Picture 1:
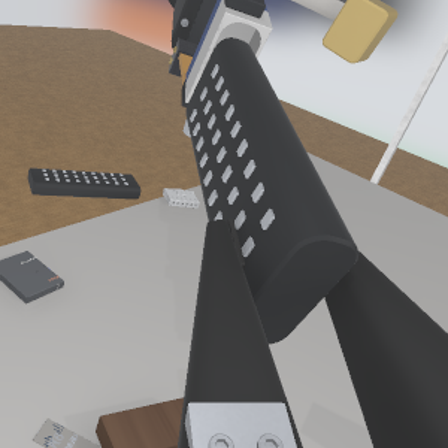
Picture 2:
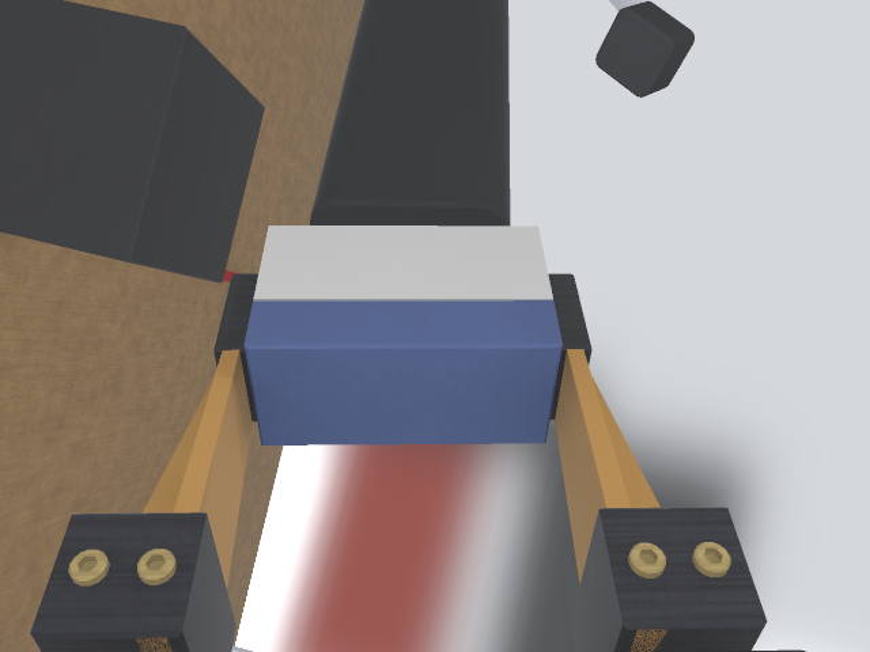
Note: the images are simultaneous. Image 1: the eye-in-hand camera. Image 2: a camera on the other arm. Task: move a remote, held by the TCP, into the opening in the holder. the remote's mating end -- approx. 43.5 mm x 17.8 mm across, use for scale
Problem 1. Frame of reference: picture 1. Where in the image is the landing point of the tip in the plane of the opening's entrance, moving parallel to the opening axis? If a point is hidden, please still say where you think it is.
(215, 62)

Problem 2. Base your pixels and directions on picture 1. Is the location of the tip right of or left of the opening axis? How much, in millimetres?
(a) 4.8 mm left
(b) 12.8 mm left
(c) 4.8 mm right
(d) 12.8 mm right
a

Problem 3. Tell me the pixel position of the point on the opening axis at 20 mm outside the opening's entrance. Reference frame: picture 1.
(228, 88)

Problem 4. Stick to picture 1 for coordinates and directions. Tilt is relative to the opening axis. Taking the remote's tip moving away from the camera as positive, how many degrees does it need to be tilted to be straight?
-2°

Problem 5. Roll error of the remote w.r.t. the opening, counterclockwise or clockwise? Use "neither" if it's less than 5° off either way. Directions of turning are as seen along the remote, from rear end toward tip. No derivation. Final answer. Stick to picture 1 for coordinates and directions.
neither

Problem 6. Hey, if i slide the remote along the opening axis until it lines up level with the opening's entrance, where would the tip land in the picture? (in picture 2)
(410, 299)

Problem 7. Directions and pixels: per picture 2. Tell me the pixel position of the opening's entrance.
(404, 275)

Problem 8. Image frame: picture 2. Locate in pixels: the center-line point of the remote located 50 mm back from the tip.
(424, 108)

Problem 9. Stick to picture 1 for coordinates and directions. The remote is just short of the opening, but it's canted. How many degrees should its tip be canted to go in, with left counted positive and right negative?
-7°

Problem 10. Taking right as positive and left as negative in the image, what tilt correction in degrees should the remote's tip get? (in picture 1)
7°

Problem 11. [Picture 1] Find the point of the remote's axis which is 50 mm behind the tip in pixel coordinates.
(236, 140)

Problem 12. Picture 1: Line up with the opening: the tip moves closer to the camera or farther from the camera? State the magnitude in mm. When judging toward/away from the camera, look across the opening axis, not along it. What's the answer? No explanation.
Farther, 4.0 mm

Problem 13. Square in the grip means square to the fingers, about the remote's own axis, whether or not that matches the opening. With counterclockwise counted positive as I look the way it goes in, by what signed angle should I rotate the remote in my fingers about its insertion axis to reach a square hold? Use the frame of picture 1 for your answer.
19°

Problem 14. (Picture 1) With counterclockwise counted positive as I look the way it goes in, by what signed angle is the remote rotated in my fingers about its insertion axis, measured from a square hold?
-19°

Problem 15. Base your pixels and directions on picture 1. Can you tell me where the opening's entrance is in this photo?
(226, 68)

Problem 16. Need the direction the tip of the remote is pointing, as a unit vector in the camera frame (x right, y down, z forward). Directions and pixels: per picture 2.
[-0.05, 0.72, -0.69]

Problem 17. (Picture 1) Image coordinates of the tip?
(217, 83)

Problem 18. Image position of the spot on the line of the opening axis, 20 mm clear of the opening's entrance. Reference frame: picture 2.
(404, 216)

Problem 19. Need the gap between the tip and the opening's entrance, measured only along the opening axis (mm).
21.5 mm

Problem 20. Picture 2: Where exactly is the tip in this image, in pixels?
(409, 235)

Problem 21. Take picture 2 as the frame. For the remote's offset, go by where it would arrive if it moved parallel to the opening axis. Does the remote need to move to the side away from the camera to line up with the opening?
No

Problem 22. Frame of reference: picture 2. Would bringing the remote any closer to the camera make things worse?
No
